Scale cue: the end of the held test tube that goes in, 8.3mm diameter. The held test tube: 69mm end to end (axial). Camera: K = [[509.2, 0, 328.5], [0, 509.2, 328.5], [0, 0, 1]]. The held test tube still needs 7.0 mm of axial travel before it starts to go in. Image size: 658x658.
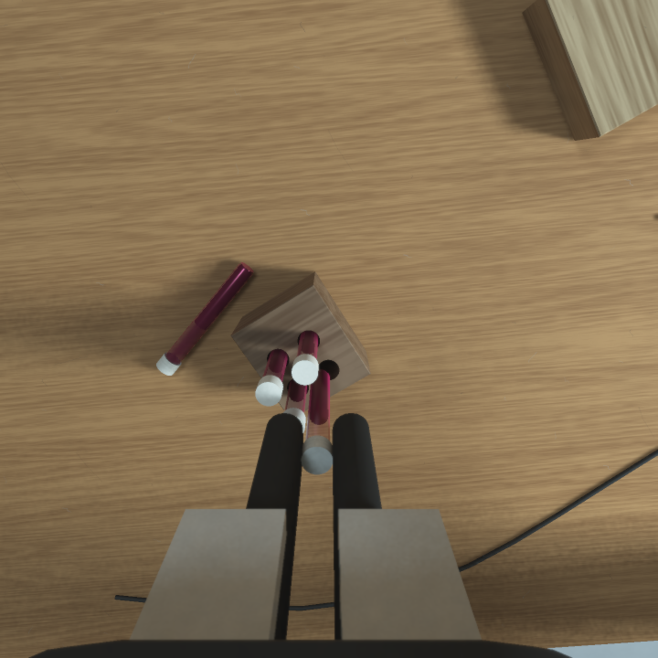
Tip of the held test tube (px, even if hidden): (320, 377)
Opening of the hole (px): (328, 370)
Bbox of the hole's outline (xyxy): [317, 359, 339, 380]
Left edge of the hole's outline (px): (317, 369)
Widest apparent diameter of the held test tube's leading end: 17 px
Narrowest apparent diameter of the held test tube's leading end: 16 px
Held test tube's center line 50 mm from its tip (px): (318, 431)
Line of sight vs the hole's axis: 21°
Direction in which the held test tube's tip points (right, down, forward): [0.00, -0.29, 0.96]
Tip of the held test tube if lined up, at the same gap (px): (328, 375)
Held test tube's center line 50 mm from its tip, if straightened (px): (318, 431)
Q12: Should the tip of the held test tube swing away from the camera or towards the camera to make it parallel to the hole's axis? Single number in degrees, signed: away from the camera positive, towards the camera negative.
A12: 0
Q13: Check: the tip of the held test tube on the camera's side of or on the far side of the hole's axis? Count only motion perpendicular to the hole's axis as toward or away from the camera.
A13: Far side
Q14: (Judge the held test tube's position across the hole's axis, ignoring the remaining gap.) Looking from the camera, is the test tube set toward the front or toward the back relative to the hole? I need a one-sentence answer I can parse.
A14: It is set toward the back.
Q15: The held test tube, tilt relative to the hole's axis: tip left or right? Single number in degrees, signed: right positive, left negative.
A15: 0
